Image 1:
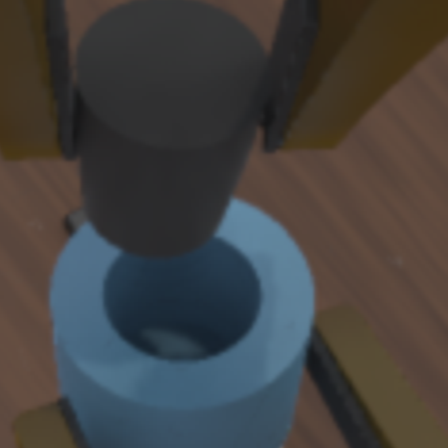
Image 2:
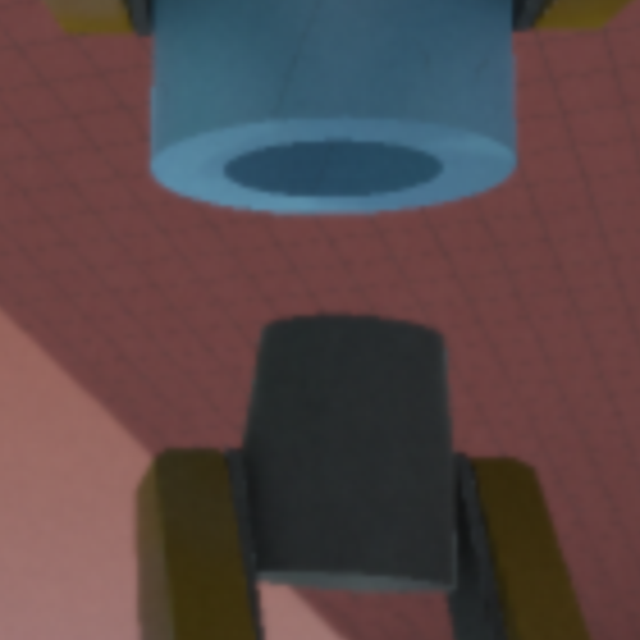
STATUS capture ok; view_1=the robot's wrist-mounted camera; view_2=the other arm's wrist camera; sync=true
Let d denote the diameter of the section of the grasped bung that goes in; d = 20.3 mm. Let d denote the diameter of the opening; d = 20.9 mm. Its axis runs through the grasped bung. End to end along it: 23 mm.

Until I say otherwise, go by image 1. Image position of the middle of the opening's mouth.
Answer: x=182, y=293

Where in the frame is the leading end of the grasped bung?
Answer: x=154, y=197

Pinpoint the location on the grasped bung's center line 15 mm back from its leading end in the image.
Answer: x=165, y=119

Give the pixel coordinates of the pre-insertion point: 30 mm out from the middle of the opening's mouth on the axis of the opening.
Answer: x=188, y=144

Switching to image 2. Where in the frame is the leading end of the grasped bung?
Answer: x=353, y=336

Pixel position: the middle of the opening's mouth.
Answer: x=332, y=170

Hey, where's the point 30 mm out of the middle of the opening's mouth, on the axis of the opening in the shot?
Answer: x=336, y=487

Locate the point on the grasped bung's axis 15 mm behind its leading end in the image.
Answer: x=345, y=491

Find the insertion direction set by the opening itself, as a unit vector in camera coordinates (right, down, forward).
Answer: [0.00, -0.98, 0.20]

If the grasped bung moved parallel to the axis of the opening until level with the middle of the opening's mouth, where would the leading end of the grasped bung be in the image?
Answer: x=351, y=184

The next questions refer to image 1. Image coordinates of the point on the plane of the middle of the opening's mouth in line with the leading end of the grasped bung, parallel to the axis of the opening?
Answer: x=153, y=268

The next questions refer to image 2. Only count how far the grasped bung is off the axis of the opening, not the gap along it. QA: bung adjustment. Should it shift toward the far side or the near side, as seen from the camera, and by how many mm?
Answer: Near side, 5 mm

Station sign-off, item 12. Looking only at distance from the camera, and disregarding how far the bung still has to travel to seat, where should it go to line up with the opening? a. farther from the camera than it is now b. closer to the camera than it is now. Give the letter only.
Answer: b

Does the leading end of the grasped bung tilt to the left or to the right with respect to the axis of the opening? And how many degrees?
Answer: 4 degrees right

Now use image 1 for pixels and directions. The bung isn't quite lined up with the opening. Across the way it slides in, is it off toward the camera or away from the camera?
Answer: away

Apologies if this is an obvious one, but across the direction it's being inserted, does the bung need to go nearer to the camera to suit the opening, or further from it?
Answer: nearer
